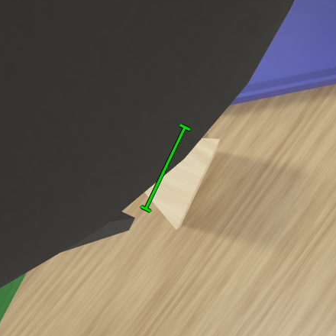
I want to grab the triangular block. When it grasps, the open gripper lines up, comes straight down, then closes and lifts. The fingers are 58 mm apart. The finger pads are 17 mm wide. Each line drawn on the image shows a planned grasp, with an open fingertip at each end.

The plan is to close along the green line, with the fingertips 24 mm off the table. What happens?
It's held firmly, and lifts cleanly.
